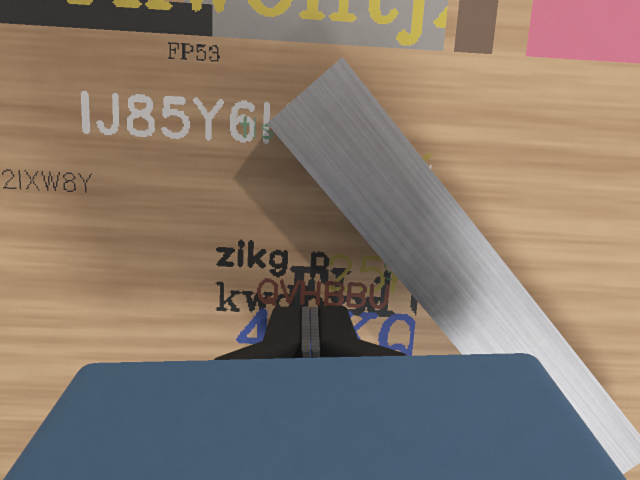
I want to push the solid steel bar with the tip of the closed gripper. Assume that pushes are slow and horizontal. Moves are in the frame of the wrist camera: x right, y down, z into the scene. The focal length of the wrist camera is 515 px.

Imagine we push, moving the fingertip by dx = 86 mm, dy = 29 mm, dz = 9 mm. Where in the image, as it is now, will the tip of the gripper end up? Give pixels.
[560, 414]

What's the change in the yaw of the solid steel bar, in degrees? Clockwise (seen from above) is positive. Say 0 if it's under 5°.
-15

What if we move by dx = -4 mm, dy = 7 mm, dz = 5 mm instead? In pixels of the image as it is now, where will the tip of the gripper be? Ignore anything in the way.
[297, 351]

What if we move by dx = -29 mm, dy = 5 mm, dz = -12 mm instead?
[214, 358]
